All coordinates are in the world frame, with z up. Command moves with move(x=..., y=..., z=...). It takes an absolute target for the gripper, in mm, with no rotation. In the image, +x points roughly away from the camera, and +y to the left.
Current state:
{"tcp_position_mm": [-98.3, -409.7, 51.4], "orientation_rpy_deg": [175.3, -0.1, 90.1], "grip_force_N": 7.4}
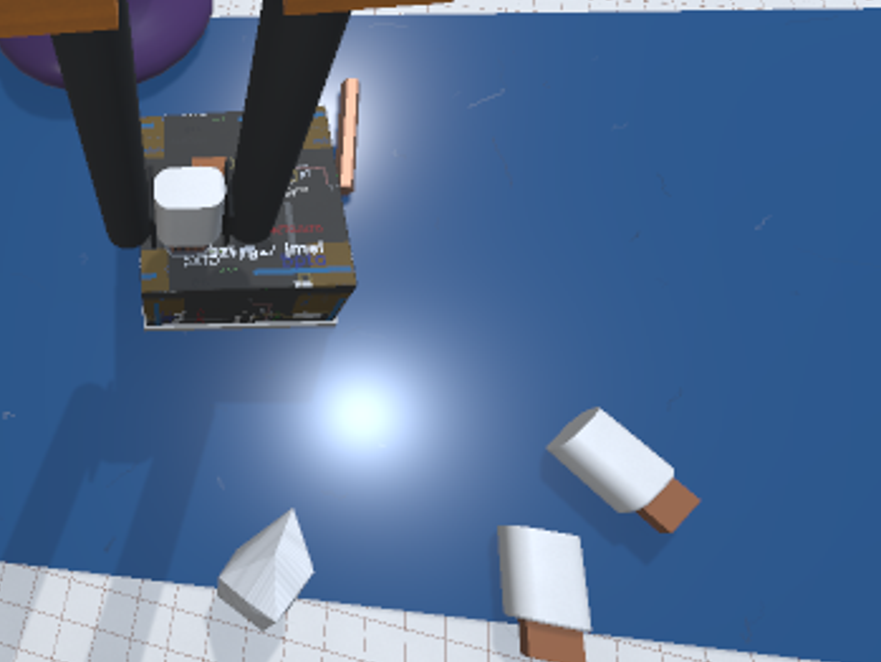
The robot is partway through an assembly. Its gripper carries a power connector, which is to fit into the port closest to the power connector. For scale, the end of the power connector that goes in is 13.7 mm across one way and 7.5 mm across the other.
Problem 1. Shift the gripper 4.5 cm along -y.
move(x=-98.3, y=-454.7, z=51.4)
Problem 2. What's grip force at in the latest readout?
7.4 N
